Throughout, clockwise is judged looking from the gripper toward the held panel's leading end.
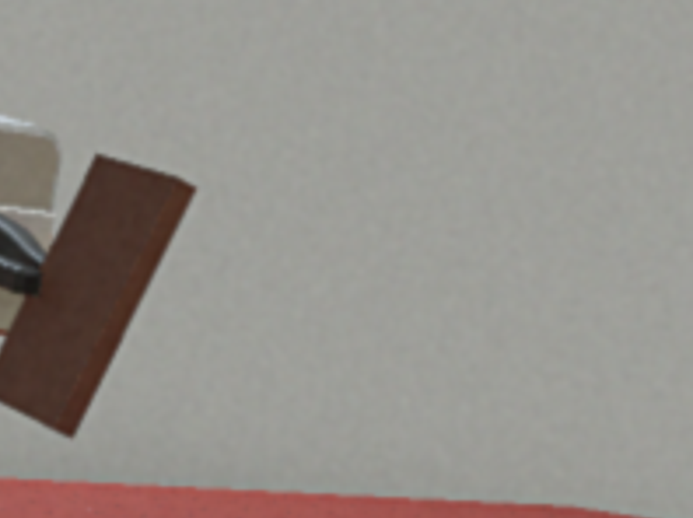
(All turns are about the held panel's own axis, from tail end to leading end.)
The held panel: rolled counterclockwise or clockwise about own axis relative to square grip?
Counterclockwise

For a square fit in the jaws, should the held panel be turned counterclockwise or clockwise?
Clockwise
